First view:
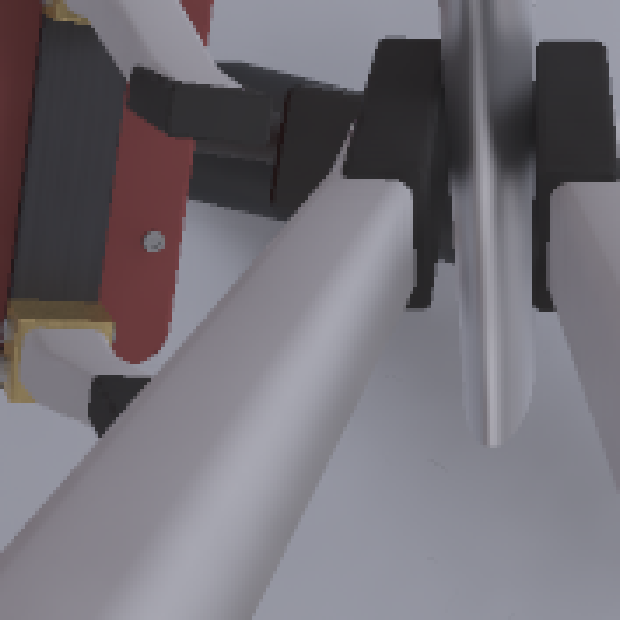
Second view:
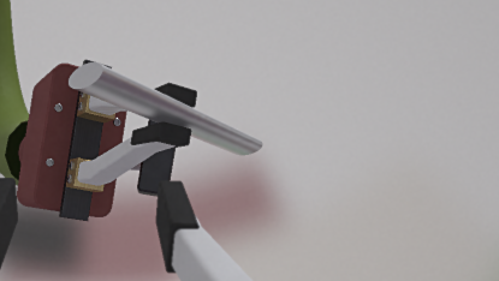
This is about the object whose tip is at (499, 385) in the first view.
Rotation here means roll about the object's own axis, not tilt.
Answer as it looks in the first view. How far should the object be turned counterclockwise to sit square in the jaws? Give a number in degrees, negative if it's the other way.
+6
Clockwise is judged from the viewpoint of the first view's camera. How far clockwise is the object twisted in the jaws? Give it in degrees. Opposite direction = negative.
+6
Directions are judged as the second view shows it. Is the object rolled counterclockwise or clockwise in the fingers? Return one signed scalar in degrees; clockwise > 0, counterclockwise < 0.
-6
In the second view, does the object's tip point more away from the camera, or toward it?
toward
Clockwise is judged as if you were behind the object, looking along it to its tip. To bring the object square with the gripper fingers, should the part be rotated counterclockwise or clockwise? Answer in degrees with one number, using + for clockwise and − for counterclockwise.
-6
